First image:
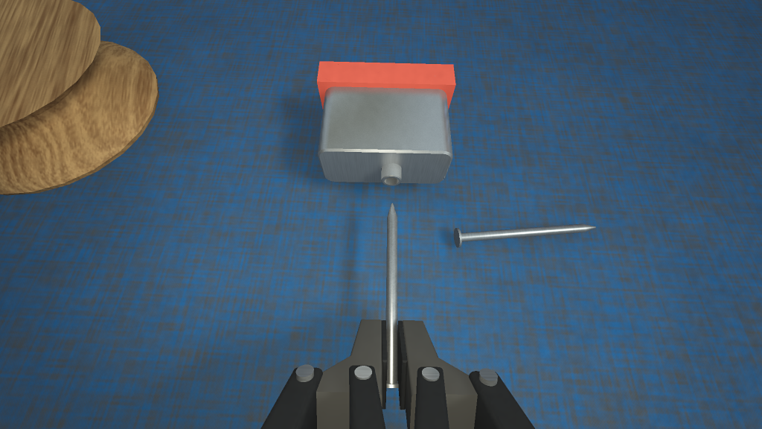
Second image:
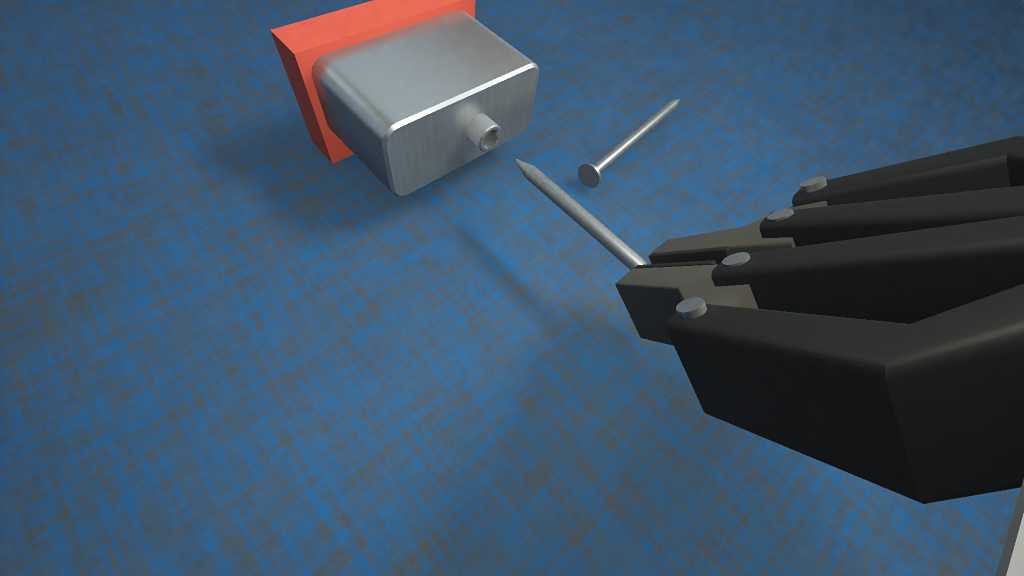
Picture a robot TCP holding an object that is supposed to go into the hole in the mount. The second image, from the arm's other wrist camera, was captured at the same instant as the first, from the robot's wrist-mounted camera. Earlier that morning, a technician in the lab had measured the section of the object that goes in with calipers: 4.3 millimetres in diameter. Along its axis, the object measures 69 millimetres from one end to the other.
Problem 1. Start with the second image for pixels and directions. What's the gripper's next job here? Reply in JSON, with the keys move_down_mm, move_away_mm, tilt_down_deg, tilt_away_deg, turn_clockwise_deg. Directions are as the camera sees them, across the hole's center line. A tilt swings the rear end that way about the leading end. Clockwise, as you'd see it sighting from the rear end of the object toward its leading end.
{"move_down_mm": 0.2, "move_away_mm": -0.3, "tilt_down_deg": 0, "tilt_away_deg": 0, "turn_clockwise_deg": 0}
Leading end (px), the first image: (392, 203)
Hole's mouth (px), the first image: (391, 181)
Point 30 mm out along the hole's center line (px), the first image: (391, 245)
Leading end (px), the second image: (515, 159)
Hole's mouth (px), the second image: (491, 139)
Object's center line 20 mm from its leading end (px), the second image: (563, 200)
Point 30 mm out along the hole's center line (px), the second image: (560, 198)
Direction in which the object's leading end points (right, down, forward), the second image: [-0.67, -0.68, 0.30]
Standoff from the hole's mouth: 11.0 mm
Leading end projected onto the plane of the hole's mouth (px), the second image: (491, 139)
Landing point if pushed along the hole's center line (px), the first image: (392, 181)

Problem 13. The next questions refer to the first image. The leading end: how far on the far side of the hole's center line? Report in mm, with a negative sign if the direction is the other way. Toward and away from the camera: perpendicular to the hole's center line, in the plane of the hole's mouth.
0.2
